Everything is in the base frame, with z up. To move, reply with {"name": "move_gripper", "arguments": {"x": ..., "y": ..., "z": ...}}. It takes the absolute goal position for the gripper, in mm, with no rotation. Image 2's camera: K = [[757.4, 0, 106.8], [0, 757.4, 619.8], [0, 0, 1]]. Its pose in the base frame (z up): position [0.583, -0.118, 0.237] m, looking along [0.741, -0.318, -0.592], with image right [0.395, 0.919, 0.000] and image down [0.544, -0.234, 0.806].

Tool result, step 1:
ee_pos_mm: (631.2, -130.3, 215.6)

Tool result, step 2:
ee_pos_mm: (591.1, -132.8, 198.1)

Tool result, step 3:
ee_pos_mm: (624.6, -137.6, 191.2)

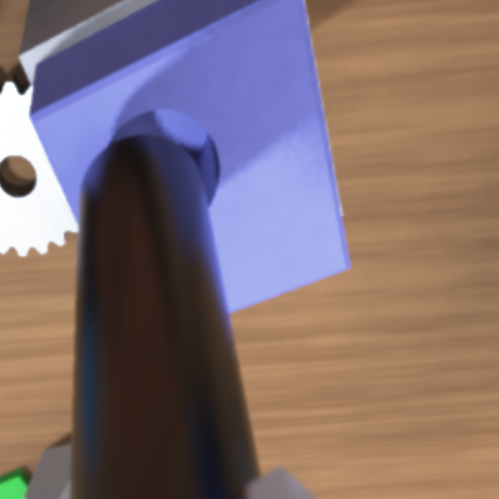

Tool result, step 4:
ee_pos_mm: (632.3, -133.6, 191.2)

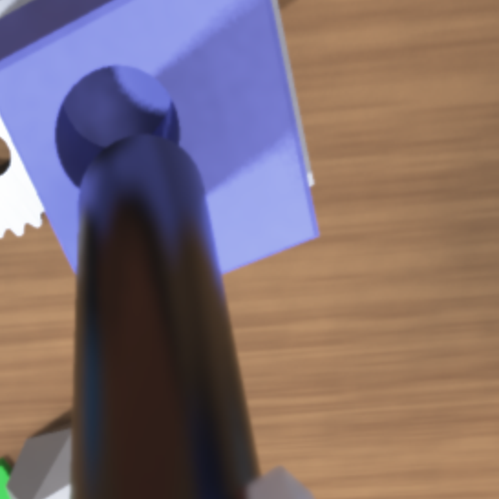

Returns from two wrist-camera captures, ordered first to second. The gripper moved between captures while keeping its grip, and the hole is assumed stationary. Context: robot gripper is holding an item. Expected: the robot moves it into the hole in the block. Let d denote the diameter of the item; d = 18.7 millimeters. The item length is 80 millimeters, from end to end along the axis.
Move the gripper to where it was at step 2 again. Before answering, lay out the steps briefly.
Now at (632.3, -133.6, 191.2)
Move by (-41.2, 0.8, 6.9)
x: 632.3 - 41.2 = 591.1
y: -133.6 + 0.8 = -132.8
z: 191.2 + 6.9 = 198.1
Answer: {"name": "move_gripper", "arguments": {"x": 591.1, "y": -132.8, "z": 198.1}}
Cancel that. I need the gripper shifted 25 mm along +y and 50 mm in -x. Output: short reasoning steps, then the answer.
Now at (632.3, -133.6, 191.2)
Move by (-50.0, 25.0, 0.0)
x: 632.3 - 50.0 = 582.3
y: -133.6 + 25.0 = -108.6
z: 191.2 + 0.0 = 191.2
Answer: {"name": "move_gripper", "arguments": {"x": 582.3, "y": -108.6, "z": 191.2}}
